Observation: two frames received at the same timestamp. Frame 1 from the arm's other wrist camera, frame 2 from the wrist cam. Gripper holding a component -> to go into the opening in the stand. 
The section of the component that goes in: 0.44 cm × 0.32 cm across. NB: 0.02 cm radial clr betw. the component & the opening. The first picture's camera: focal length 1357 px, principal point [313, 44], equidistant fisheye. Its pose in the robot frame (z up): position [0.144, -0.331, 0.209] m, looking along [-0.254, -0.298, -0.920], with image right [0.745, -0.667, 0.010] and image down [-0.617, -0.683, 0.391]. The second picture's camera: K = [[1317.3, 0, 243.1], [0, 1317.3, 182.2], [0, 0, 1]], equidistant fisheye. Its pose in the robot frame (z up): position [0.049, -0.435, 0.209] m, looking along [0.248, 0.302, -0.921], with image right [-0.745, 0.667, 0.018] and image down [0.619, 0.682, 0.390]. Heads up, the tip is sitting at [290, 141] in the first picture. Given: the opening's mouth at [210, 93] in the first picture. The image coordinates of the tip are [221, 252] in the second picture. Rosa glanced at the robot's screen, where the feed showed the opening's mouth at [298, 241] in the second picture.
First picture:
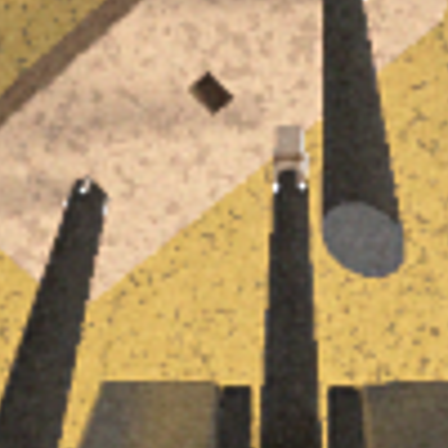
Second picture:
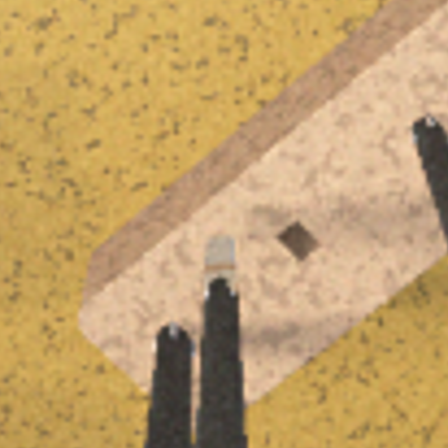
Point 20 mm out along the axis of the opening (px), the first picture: [200, 172]
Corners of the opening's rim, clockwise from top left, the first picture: [186, 89], [208, 71], [235, 98], [213, 116]
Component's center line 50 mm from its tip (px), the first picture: [290, 408]
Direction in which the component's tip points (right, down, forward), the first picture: [-0.01, -0.39, 0.92]
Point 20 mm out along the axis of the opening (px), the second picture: [308, 318]
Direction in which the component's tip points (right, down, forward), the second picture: [-0.01, -0.39, 0.92]
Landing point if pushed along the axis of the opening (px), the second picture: [221, 224]
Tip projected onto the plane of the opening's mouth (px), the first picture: [290, 111]
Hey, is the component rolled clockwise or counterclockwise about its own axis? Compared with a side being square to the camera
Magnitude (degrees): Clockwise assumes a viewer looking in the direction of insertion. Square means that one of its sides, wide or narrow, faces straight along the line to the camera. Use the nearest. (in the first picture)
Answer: Unclear from this view: somewhere between 8 degrees clockwise and 25 degrees counterclockwise. A closer look or another angle would help.
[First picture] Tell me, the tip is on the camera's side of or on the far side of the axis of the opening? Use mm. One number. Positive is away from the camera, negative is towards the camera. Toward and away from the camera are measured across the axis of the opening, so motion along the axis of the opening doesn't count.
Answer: 2
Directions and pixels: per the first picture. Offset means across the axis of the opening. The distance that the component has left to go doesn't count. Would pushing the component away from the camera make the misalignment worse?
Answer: Yes
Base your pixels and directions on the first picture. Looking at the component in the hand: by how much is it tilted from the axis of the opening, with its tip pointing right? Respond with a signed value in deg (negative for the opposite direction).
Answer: 0
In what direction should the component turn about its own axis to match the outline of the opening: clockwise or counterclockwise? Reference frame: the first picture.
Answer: Counterclockwise
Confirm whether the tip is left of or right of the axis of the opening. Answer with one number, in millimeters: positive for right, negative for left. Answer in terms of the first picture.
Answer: 10
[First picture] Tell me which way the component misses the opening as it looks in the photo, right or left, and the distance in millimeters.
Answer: Right, 10 millimeters
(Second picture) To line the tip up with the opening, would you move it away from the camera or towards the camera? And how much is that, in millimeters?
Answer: Away, 3 mm
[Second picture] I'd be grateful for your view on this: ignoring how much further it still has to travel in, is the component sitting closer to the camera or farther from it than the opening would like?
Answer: closer
